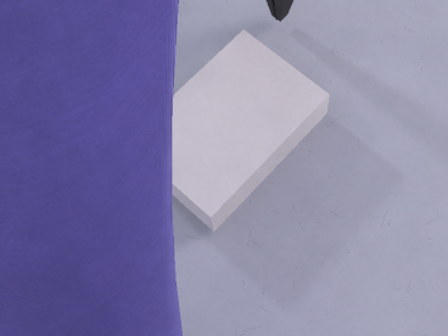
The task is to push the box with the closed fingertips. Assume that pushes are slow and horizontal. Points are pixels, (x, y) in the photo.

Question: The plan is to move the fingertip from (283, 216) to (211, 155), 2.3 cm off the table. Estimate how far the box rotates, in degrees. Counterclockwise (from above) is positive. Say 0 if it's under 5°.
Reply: -21
